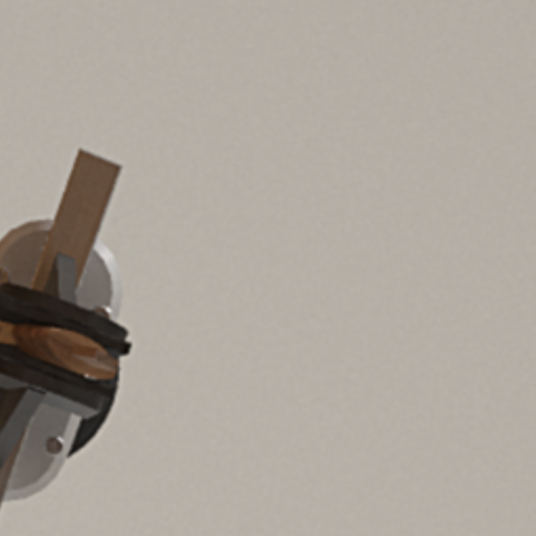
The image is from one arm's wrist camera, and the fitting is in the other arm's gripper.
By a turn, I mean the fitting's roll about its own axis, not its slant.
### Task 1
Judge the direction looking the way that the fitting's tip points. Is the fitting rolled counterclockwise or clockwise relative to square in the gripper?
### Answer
counterclockwise
